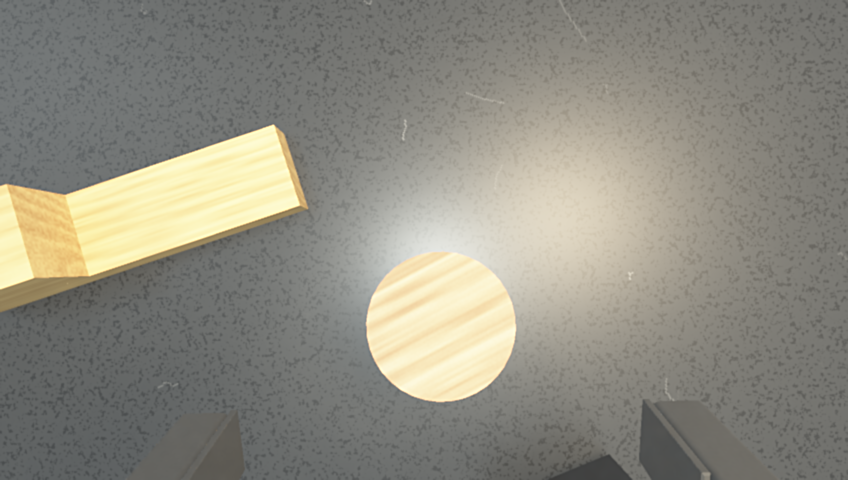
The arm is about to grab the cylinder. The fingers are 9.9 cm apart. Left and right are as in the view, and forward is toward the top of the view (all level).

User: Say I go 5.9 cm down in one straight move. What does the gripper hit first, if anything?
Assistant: Nothing
